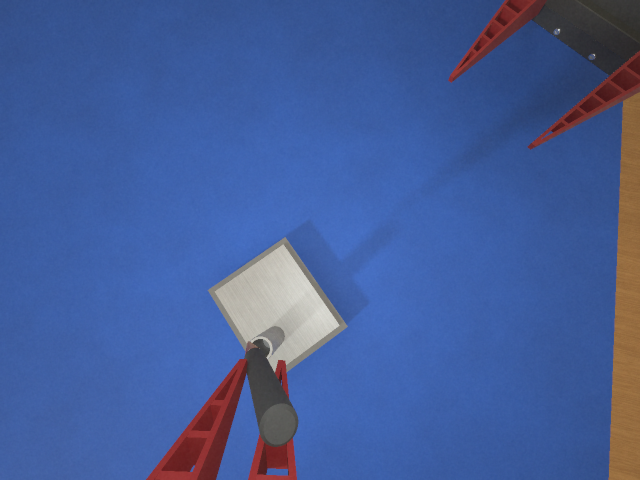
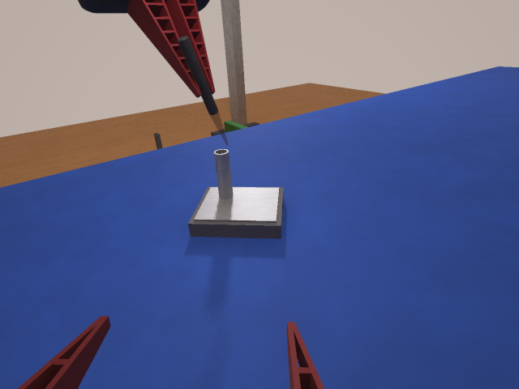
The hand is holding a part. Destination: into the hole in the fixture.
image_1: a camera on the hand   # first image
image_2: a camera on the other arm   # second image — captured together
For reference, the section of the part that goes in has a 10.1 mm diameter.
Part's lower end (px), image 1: (248, 342)
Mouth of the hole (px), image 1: (260, 349)
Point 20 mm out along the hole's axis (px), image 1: (252, 355)
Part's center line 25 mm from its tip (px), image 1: (252, 351)
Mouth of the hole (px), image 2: (221, 151)
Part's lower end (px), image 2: (227, 145)
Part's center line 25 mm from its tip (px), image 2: (219, 125)
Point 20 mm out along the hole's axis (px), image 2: (219, 134)
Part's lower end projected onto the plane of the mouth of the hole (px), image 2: (228, 151)
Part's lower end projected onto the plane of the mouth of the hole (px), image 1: (251, 340)
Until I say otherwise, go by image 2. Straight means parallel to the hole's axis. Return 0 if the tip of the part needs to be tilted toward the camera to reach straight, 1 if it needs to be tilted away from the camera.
0
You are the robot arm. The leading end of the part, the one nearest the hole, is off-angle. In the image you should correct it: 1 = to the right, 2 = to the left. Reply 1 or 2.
2
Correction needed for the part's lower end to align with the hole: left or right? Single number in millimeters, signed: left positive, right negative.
+8
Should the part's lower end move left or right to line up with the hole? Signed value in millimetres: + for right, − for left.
-8
